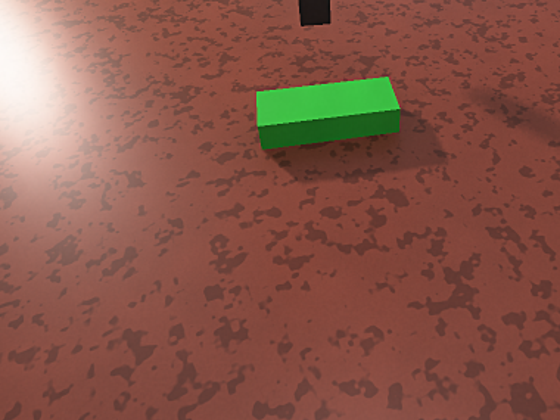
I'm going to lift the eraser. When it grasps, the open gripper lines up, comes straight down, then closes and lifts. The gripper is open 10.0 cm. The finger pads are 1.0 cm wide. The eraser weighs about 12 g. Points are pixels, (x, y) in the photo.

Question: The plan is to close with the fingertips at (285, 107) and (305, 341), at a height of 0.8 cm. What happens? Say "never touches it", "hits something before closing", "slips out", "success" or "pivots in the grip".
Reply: hits something before closing
